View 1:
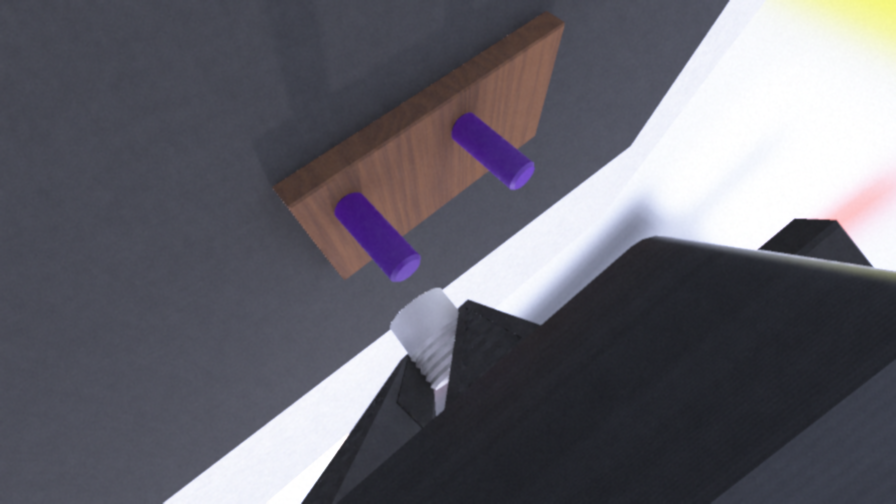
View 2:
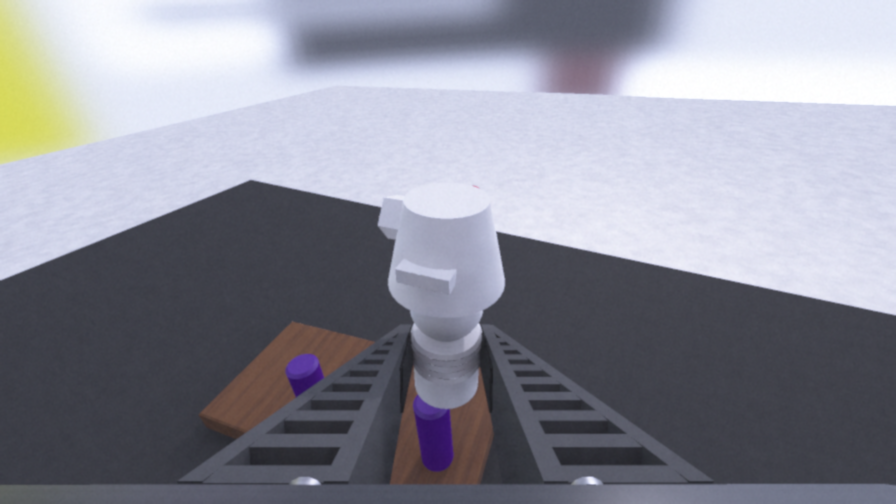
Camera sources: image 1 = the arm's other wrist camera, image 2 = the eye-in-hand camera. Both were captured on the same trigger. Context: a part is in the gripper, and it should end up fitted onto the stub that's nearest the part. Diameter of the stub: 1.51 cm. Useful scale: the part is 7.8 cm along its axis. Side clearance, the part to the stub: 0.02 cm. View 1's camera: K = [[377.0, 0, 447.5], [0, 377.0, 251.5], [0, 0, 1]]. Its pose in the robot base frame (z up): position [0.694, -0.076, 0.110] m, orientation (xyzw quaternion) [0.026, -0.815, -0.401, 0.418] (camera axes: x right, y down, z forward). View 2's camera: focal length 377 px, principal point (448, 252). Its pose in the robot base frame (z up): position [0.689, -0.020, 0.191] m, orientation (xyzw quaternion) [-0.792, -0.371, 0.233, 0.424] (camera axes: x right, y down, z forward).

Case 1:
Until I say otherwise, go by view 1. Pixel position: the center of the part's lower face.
(416, 308)
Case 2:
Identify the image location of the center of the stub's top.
(408, 270)
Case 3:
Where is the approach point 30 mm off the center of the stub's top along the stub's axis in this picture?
(458, 326)
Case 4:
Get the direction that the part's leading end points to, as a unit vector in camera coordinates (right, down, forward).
[-0.62, -0.71, 0.33]
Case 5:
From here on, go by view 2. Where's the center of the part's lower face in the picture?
(446, 381)
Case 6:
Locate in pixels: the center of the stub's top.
(430, 401)
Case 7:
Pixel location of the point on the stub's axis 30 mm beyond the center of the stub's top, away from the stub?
(424, 350)
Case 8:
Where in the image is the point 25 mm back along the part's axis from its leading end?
(446, 335)
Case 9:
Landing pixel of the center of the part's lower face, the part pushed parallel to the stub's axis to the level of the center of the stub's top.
(448, 404)
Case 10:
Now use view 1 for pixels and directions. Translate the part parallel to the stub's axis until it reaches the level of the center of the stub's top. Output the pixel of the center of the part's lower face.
(393, 283)
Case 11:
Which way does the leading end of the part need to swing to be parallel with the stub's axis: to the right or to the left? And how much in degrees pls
3° left
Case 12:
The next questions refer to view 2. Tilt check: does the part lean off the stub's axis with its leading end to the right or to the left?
Left
